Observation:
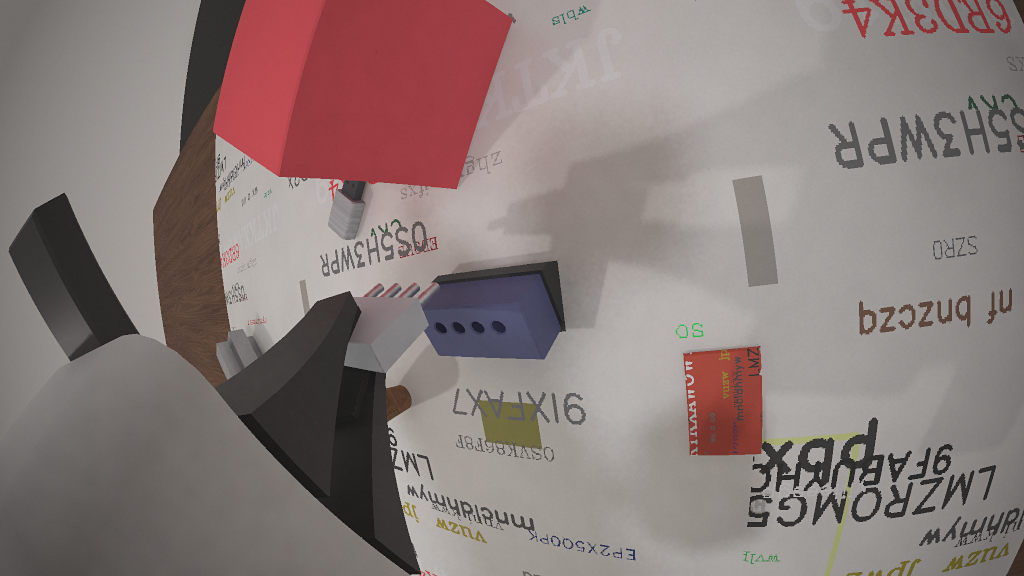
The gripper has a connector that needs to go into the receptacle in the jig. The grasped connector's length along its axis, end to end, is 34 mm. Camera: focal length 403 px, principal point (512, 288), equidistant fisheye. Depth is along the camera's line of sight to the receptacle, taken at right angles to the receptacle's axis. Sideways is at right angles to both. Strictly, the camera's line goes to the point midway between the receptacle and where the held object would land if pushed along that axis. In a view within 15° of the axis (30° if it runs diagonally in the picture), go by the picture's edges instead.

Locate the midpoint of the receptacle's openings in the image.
(467, 328)
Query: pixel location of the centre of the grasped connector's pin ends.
(406, 287)
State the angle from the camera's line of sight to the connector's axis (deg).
51°
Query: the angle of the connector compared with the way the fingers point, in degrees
27°
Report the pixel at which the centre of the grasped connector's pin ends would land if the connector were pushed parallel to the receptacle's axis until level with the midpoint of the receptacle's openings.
(410, 283)
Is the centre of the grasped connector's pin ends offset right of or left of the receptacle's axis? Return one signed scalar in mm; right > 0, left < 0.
-23
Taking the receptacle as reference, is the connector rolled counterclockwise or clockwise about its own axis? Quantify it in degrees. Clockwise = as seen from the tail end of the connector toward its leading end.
clockwise, 7°
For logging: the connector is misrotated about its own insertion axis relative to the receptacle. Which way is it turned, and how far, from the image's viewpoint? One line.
clockwise 7 degrees
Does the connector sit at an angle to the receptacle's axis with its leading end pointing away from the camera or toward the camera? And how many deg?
away, 4°
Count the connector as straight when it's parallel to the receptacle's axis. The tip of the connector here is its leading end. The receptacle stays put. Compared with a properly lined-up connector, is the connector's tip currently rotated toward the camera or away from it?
The tip is rotated 4° away from the camera.
